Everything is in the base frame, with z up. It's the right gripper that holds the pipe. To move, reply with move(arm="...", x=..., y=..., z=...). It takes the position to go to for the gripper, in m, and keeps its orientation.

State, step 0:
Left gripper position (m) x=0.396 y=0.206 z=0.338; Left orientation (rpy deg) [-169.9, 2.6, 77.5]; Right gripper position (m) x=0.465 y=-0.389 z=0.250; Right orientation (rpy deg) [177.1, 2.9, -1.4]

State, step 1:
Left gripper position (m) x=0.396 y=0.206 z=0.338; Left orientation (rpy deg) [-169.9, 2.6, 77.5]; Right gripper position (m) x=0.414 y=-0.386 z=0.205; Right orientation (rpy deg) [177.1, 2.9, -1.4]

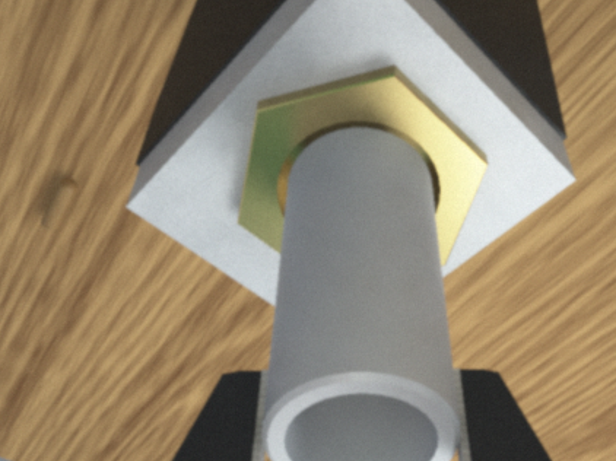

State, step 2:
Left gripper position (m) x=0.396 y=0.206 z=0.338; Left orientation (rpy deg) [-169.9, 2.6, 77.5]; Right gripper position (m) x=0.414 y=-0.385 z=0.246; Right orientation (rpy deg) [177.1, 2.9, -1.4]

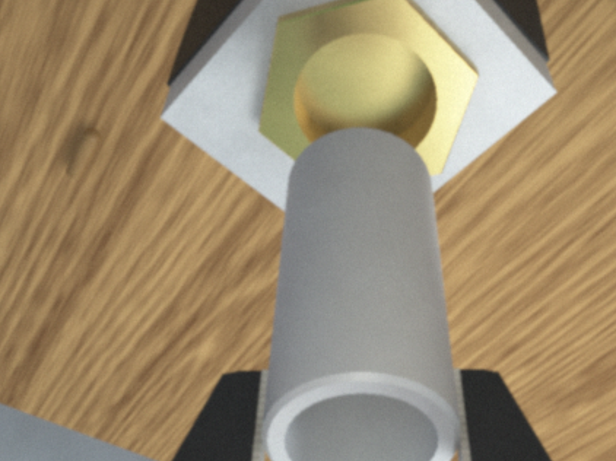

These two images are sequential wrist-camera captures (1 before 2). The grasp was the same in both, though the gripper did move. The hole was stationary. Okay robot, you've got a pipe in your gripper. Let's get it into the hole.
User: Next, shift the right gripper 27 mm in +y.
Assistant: move(arm="right", x=0.414, y=-0.358, z=0.246)

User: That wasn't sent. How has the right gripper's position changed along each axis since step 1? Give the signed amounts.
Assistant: x=0.000 y=0.001 z=0.041

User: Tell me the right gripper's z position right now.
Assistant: 0.246
